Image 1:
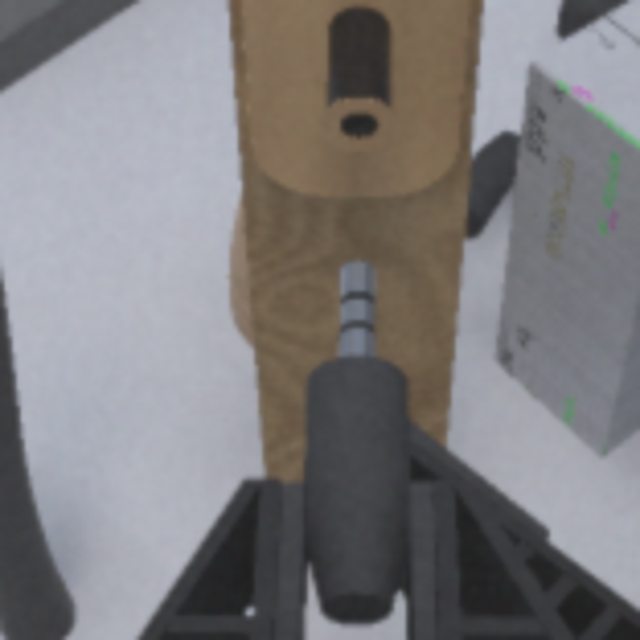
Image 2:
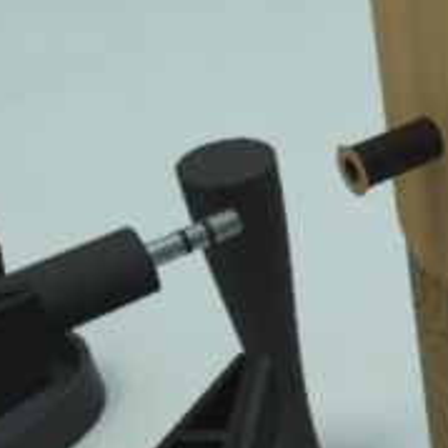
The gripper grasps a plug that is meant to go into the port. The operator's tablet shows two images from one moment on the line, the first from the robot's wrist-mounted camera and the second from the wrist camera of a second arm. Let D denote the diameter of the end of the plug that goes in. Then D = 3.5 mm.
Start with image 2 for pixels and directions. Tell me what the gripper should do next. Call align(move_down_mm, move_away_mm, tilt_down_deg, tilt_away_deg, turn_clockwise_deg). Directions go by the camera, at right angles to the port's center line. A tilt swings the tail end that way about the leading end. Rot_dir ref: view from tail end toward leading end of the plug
align(-0.1, 0.0, 0, 0, 0)
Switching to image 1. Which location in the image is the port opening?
(359, 125)
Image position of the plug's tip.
(358, 268)
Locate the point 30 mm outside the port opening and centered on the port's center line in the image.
(357, 354)
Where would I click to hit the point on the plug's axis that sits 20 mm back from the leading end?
(357, 438)
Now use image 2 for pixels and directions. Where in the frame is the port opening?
(351, 170)
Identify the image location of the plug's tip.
(236, 219)
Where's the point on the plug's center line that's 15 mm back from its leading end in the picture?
(136, 261)
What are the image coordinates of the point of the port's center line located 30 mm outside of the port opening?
(166, 248)
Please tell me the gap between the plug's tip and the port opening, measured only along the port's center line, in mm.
19
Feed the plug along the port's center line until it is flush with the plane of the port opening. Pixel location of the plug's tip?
(351, 171)
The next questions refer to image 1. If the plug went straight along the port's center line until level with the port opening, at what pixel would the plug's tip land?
(359, 125)
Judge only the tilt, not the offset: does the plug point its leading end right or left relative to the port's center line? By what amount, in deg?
0 degrees
